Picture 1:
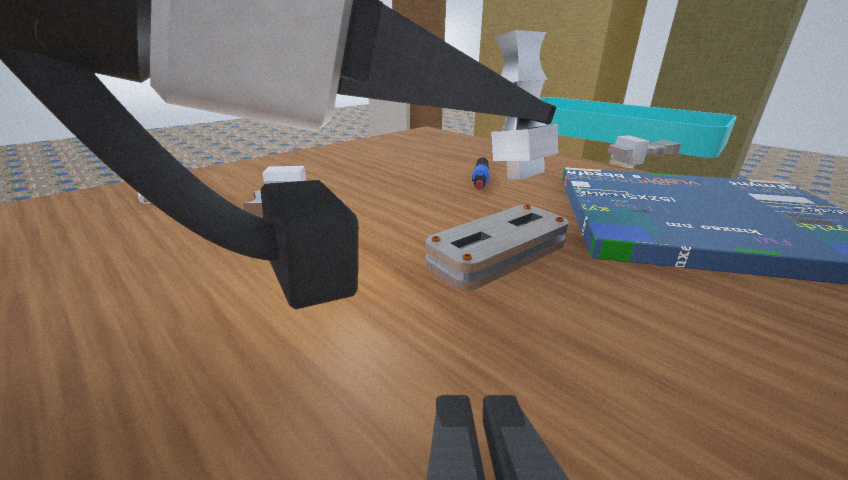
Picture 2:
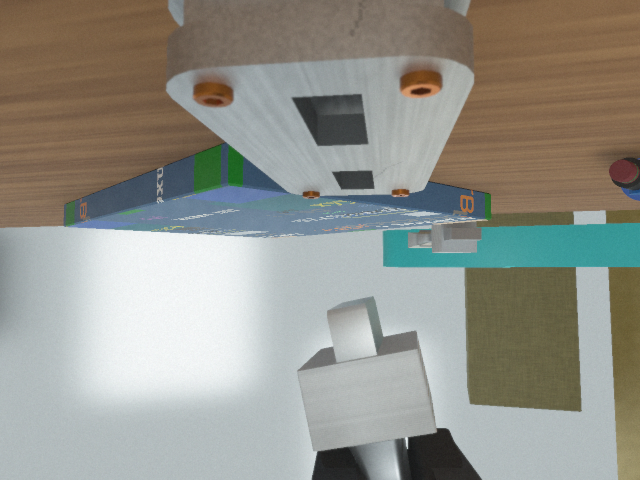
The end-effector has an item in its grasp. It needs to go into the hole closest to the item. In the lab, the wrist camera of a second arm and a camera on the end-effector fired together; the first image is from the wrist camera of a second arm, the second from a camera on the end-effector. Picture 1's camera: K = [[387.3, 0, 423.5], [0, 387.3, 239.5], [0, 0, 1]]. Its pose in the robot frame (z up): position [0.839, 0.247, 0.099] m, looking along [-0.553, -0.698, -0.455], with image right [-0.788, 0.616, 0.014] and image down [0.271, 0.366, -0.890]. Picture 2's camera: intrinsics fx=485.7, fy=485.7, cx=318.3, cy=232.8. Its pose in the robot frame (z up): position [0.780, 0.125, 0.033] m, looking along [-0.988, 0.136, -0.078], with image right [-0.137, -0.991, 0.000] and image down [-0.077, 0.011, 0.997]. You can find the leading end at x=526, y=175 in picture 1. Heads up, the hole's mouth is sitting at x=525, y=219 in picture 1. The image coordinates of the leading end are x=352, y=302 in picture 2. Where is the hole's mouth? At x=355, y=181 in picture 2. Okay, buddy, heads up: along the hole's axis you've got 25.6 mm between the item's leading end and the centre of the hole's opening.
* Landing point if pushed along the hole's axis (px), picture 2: x=351, y=176
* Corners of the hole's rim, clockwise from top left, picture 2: x=331, y=171, x=372, y=170, x=374, y=188, x=341, y=189
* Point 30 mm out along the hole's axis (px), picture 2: x=356, y=322
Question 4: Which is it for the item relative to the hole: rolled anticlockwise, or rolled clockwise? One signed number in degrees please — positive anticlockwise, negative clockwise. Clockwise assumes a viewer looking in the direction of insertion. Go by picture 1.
+3
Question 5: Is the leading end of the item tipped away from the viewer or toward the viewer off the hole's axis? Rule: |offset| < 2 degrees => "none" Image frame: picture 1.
Toward
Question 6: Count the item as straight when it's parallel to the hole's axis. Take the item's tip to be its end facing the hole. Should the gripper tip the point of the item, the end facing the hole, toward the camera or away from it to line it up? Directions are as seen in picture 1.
Away from it
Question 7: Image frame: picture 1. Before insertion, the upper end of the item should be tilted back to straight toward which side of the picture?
Right
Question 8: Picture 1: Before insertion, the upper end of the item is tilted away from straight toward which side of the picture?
Left
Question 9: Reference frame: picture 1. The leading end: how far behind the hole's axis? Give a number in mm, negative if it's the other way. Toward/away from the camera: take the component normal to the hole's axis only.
-4.6
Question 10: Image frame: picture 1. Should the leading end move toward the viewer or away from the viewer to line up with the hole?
Away
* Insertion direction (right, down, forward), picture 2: [0.00, -1.00, 0.08]
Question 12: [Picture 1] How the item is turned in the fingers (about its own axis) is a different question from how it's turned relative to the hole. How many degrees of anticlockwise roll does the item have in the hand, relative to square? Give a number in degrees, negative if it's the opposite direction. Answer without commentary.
+11
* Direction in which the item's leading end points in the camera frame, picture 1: [0.12, 0.95, 0.30]
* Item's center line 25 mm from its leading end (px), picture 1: x=524, y=124
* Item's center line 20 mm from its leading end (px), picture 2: x=374, y=403
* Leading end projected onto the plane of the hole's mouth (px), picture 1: x=519, y=222
